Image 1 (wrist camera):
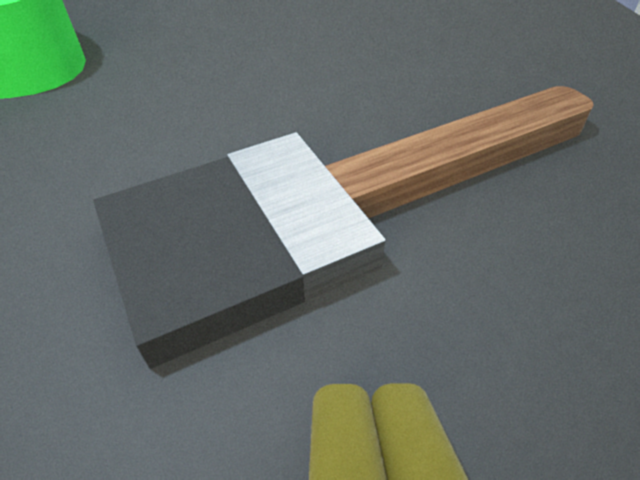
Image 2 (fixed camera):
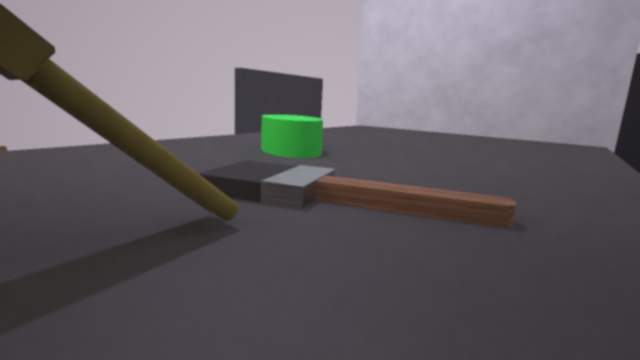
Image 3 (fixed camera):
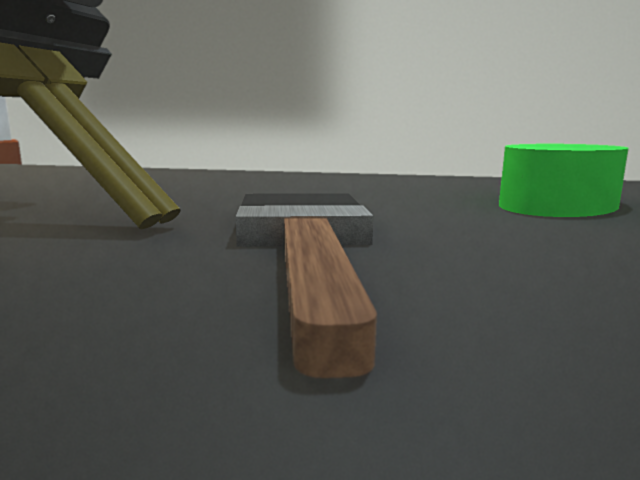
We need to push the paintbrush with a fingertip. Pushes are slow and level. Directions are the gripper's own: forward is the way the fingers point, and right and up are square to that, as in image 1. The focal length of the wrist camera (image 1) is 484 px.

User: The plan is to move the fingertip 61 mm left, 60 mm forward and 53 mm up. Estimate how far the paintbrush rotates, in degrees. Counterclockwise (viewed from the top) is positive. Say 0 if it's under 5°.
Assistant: -35

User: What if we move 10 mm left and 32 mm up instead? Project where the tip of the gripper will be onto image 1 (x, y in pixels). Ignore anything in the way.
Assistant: (326, 267)
